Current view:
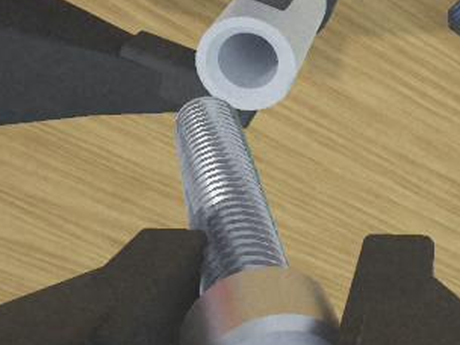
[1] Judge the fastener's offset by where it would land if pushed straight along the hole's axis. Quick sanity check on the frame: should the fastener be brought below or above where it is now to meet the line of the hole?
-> Above
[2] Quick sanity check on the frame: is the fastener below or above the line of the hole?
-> Below
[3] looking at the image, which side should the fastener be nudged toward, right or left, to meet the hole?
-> right
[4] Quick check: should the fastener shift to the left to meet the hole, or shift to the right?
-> It should shift to the right.
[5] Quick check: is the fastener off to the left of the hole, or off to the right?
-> It's off to the left.
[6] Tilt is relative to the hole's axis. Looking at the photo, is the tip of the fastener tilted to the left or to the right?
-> To the left.
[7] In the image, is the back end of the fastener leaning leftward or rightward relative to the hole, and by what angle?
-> Rightward, 21.1°
